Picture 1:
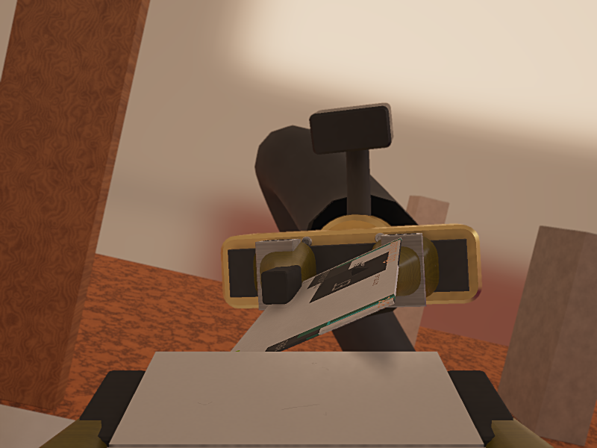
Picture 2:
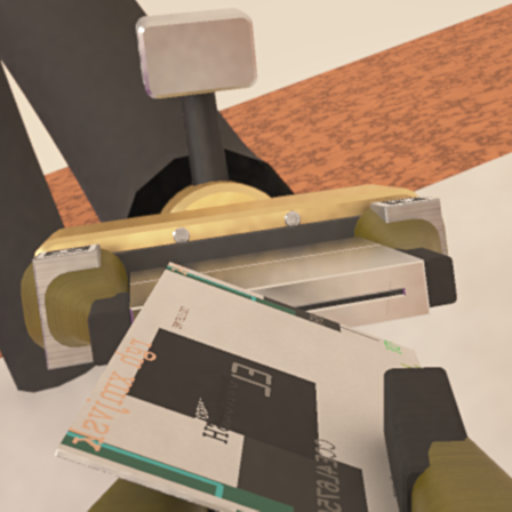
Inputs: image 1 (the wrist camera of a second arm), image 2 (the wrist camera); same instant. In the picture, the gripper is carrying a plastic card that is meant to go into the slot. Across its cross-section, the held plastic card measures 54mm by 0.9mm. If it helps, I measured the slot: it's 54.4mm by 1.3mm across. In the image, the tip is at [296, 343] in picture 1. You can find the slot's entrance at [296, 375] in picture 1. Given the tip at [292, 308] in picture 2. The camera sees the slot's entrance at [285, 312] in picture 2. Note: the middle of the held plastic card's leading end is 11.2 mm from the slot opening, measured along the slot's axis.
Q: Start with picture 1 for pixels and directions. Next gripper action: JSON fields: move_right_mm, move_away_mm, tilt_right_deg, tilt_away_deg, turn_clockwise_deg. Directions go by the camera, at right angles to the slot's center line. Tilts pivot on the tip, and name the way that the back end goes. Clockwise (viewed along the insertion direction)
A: {"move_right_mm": -0.1, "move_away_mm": 2.7, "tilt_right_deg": -11, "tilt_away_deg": -5, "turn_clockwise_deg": -27}

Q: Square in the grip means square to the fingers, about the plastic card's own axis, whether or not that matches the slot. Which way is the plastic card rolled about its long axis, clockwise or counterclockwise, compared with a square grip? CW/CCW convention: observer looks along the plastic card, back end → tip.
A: clockwise
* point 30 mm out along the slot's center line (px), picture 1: [296, 322]
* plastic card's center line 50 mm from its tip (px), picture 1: [325, 290]
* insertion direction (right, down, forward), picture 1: [0.00, 0.25, -0.97]
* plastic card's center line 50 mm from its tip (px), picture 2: [290, 403]
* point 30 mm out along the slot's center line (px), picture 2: [313, 339]
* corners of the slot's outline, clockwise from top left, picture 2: [165, 329], [398, 289], [399, 295], [166, 335]
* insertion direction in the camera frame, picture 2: [-0.21, -0.01, 0.98]
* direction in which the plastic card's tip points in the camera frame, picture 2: [-0.03, -0.13, 0.99]
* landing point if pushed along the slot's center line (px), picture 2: [283, 299]
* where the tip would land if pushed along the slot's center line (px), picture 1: [296, 364]

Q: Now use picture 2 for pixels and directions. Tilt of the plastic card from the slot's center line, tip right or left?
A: right
